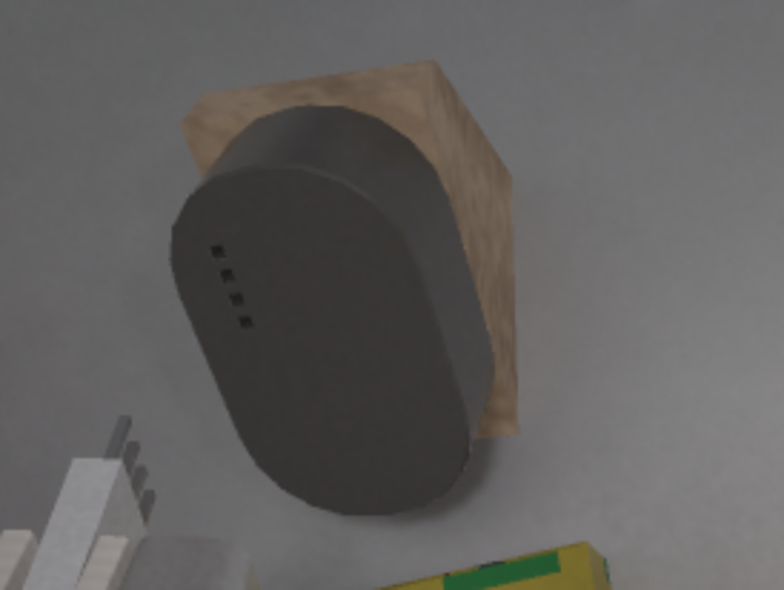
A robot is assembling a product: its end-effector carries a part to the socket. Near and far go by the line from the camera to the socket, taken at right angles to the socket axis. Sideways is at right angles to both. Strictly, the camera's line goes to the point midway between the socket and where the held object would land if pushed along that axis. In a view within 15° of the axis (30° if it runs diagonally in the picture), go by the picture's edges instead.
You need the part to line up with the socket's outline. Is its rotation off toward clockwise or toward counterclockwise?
It's off toward clockwise.
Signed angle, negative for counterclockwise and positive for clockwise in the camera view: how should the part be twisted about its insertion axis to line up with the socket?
-11°
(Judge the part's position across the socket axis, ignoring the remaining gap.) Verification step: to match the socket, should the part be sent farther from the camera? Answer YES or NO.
YES
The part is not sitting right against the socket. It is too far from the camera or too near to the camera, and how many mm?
Too near to the camera, by 6.3 mm.
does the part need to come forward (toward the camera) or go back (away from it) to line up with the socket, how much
back, 6.3 mm
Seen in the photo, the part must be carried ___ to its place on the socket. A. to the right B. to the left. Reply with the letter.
B
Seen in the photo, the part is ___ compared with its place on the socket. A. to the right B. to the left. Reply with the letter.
A
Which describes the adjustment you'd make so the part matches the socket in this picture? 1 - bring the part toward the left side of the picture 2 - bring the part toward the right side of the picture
1
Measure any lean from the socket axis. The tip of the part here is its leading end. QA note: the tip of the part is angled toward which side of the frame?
Left
